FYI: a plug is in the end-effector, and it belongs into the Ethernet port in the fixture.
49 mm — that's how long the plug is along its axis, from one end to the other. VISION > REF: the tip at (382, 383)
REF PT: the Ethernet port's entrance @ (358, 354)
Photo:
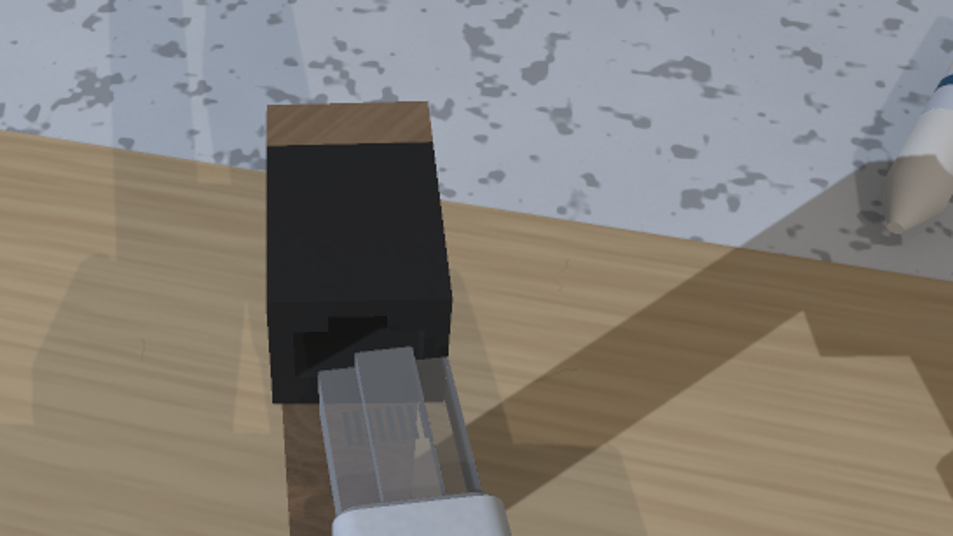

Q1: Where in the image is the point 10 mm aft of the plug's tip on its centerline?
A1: (402, 483)
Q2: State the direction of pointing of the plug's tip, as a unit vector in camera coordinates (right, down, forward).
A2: [-0.09, -0.68, 0.73]
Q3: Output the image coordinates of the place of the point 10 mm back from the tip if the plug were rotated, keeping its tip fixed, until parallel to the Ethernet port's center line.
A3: (389, 483)
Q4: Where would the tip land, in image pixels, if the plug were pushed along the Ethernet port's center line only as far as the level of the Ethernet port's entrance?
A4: (379, 340)
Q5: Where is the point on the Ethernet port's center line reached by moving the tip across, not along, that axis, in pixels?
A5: (360, 396)
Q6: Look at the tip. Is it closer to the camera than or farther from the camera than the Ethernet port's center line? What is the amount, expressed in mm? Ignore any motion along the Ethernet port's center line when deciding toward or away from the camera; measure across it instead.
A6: closer, 2.0 mm
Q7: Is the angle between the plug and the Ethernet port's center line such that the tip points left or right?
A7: left
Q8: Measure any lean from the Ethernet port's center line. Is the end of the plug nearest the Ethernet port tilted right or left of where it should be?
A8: left
